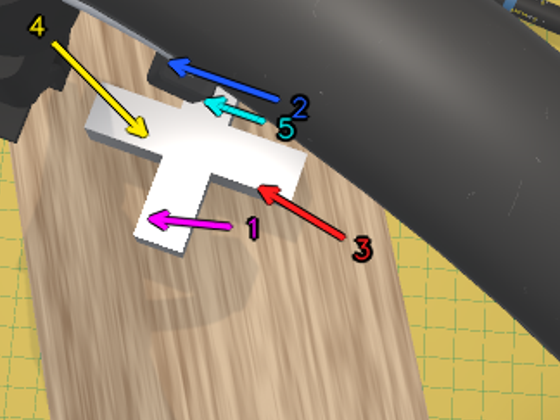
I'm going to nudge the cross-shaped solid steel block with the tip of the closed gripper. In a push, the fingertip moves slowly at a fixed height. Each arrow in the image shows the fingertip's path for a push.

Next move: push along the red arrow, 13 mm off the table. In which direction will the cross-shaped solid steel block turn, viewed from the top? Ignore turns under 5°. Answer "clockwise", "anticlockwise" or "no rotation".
no rotation
